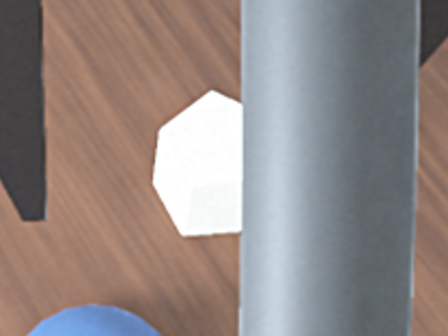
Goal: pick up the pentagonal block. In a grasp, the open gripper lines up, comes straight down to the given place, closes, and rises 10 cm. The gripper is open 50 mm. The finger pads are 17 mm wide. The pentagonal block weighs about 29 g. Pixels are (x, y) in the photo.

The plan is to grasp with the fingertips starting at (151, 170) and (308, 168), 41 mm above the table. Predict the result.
The fingers miss it, and close on air.
